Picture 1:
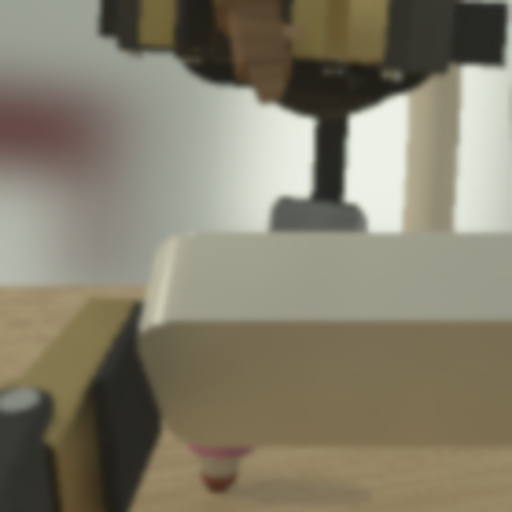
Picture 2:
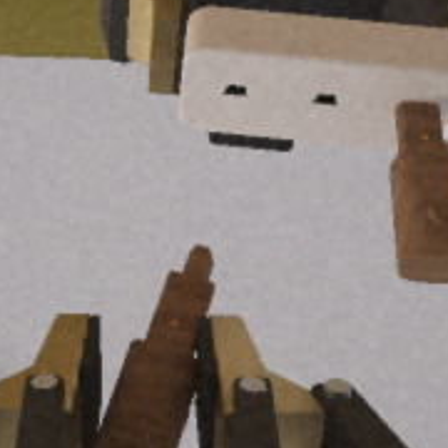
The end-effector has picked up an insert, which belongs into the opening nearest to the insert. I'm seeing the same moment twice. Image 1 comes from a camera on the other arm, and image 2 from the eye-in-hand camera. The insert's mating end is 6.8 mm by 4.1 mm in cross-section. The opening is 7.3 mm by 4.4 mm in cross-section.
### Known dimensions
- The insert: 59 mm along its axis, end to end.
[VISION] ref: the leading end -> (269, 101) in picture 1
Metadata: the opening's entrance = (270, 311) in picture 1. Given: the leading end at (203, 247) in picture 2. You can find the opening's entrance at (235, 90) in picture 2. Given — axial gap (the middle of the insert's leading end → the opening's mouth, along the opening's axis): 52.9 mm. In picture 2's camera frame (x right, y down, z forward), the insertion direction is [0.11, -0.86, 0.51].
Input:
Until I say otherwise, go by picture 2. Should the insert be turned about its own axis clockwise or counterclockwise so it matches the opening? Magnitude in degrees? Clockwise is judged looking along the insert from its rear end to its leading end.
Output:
Can't tell exactly from this view: somewhere between 40° clockwise and 3° clockwise. I'd look again from closer, or from another side.
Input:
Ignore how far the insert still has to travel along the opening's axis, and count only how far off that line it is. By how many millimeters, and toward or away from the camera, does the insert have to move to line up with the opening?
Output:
4 mm away from the camera.
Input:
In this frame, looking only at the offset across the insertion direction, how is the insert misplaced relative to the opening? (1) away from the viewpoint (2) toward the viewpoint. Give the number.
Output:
2
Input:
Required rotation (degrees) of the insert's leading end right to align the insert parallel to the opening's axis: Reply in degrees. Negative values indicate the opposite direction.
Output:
-13
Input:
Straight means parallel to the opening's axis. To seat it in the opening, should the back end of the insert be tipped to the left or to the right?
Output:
right
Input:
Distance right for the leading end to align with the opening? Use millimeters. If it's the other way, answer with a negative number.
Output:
6
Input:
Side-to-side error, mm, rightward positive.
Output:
-6 mm
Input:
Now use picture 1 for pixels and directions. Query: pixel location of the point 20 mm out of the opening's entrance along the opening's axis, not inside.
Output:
(282, 216)
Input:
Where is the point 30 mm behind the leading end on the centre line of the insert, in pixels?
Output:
(253, 7)
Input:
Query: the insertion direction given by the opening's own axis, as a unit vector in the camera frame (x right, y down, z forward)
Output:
[0.00, 0.71, -0.71]
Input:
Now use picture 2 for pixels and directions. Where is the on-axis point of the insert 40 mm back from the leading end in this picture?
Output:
(149, 407)
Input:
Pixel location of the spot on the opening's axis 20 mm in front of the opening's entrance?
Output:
(232, 147)
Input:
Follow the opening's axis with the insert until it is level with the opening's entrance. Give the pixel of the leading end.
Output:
(216, 80)
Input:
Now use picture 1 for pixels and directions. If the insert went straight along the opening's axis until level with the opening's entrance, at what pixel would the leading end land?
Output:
(237, 322)
